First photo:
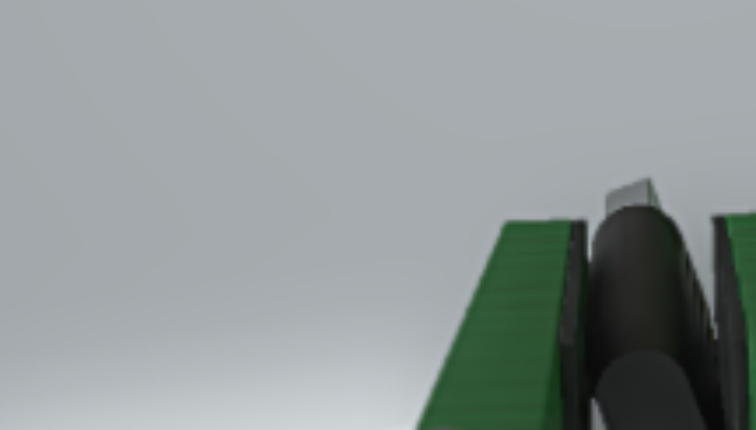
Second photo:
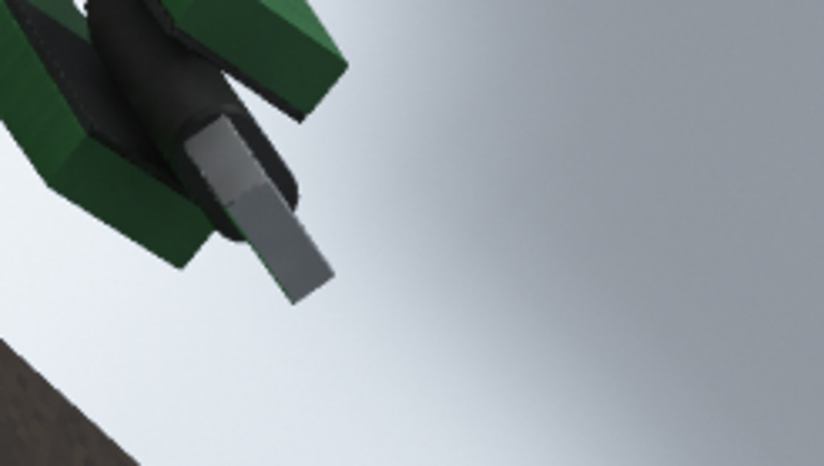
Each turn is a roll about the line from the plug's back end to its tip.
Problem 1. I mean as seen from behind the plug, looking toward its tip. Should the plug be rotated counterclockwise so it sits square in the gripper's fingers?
no

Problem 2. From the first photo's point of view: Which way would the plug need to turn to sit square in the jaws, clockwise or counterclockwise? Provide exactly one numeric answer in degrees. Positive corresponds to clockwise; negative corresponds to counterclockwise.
+18.5

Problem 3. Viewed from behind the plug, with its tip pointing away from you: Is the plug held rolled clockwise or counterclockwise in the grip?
counterclockwise
